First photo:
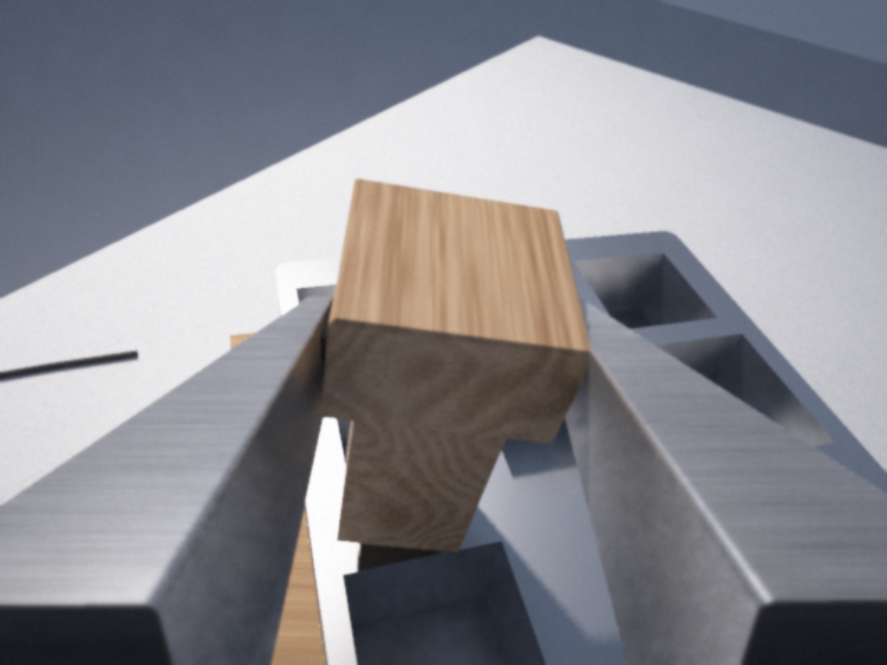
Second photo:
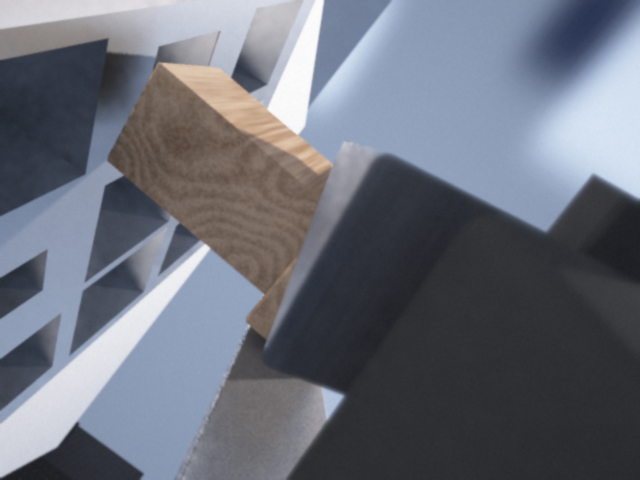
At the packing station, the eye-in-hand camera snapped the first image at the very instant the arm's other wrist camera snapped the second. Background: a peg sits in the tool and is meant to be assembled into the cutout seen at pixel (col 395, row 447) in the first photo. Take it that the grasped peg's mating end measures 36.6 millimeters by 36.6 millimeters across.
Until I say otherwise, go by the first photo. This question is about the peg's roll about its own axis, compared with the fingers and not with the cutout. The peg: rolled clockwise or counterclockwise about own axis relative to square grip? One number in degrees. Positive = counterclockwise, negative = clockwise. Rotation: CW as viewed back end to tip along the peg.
-0.1

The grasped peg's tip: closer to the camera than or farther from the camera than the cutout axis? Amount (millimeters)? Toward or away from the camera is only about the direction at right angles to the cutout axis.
closer, 28 mm

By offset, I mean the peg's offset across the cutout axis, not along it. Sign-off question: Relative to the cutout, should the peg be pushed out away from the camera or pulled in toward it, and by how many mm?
Out away from the camera, 28 mm

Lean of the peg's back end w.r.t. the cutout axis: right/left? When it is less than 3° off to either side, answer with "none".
right

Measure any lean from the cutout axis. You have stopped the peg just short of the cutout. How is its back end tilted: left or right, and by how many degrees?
Right, 5.5°

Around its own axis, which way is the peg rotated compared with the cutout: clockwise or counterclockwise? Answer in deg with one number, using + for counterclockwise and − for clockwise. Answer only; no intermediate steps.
-14.7

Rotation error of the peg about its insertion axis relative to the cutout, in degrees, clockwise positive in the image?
+14.7

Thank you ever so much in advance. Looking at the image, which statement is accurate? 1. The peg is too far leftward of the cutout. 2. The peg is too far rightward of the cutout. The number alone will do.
2

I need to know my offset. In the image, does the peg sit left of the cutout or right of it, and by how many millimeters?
Right of it, 3 mm

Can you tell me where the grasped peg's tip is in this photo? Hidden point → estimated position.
(399, 495)

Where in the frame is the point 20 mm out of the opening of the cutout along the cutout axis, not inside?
(398, 411)

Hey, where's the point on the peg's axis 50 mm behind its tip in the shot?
(426, 393)

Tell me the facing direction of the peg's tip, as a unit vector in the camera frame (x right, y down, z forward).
[-0.19, 0.71, 0.68]

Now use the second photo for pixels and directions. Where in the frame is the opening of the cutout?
(179, 83)

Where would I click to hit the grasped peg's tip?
(163, 109)

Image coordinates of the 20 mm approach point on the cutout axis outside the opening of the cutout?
(221, 112)

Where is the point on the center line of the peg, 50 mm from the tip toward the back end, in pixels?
(276, 205)

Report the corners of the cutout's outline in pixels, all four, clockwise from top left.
(159, 47), (219, 32), (194, 109), (137, 135)

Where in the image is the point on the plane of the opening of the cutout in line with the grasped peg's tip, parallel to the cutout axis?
(133, 88)

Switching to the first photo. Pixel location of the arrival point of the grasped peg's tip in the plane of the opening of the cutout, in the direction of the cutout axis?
(398, 515)

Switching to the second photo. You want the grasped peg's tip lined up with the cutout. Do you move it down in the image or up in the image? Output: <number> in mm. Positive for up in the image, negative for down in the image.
11

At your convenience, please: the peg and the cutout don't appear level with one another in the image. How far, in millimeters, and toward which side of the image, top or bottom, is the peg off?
Toward the bottom, 11 mm

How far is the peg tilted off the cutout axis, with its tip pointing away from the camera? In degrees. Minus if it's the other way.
-1.3
